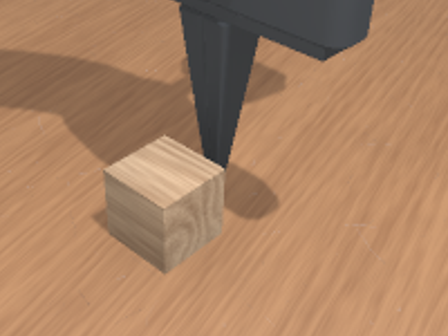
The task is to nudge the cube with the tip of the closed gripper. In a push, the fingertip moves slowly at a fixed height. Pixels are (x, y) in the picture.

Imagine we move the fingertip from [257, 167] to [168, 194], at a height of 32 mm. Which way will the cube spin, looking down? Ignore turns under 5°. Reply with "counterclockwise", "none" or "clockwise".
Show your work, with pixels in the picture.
In the picture, it goes mostly left.
The center of mass is at [164, 202]. Projected to the push's height, it's at [164, 184].
The push's line passes below the center of mass.
Pushing left, below the center of mass, turns it clockwise.
Answer: clockwise
